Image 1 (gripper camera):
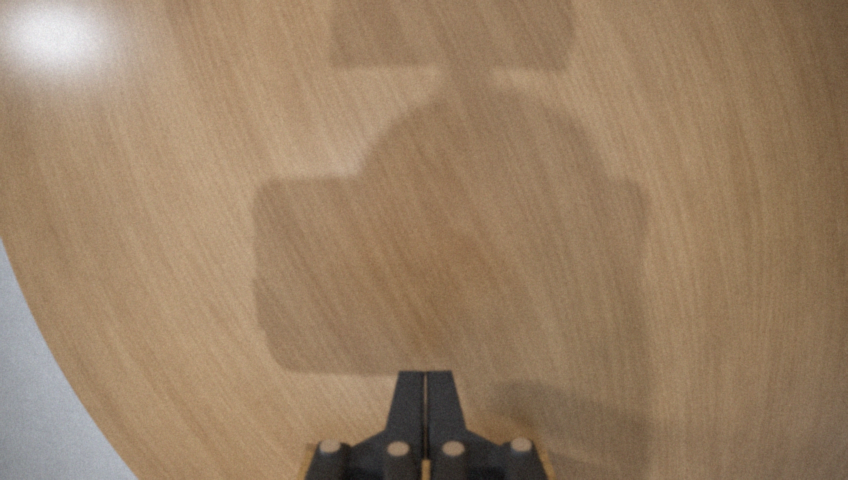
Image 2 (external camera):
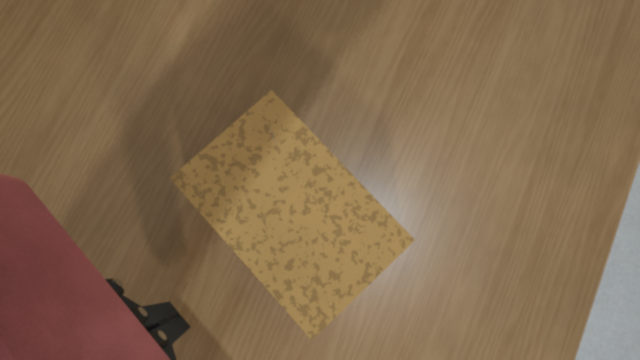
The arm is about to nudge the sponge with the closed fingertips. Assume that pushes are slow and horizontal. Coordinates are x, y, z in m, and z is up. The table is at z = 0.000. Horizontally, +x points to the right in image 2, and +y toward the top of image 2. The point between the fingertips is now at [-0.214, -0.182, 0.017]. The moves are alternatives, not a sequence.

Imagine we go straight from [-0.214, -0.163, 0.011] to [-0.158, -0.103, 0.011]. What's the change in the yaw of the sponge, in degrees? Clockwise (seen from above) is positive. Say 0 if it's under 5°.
32

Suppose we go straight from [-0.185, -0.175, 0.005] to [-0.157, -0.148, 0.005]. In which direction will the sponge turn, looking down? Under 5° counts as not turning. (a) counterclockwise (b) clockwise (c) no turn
a

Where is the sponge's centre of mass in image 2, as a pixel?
[292, 211]

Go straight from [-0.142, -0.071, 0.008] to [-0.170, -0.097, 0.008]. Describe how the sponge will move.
It slides, and turns counterclockwise by about 20° (seen from above).

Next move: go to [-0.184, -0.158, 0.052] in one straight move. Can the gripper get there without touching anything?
Yes.

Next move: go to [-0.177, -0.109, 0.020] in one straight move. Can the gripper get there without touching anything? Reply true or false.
false

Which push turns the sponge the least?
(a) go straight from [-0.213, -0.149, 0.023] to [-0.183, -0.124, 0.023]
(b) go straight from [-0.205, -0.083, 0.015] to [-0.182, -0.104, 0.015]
(b)
